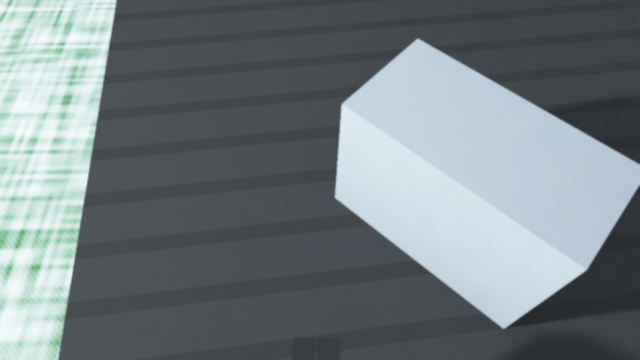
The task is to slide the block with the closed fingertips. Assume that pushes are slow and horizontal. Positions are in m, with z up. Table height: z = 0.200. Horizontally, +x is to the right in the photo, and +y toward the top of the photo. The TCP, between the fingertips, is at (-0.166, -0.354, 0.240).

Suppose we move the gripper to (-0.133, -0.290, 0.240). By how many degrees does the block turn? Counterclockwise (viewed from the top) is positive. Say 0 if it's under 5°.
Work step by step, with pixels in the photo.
The push goes from (315, 355) to (416, 152).
In the photo, it goes mostly up.
The center of mass is at (461, 186). Projected to the push's height, it's at (470, 169).
The push's line passes left of the center of mass.
Pushing up, left of the center of mass, turns it clockwise.
Answer: -23

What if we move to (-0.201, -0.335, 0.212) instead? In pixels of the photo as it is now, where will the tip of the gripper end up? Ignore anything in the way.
(211, 312)

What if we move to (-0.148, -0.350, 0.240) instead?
(385, 341)
